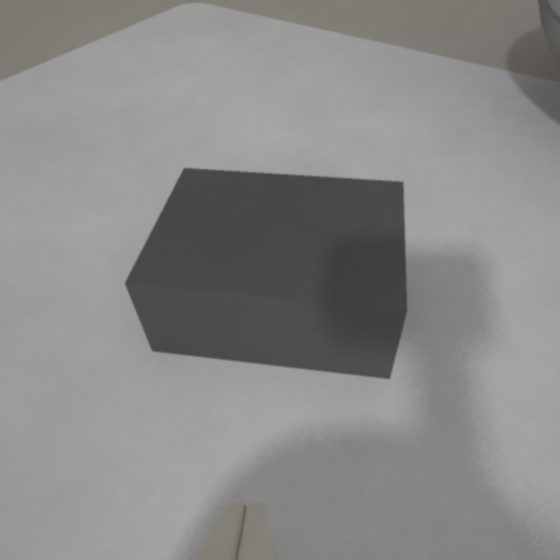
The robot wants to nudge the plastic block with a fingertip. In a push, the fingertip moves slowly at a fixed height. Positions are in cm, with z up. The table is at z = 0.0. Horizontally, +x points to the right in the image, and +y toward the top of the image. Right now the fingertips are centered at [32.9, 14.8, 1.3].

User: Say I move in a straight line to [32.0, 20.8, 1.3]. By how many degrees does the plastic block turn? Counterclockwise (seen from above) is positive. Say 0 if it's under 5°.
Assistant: -18
